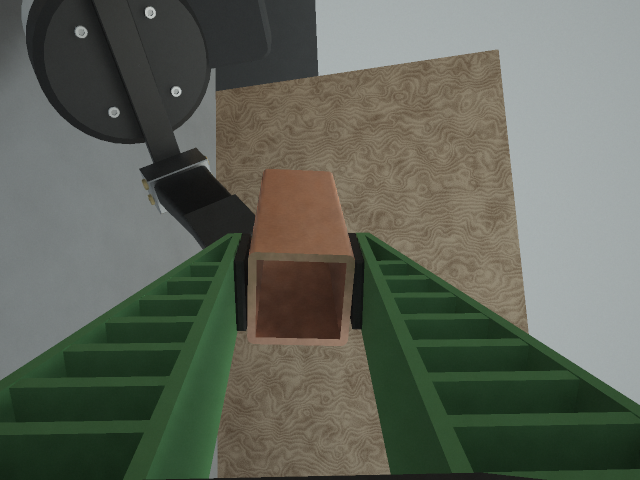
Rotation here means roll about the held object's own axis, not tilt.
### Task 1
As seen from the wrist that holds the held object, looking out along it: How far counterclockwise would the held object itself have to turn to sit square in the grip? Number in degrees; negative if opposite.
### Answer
3
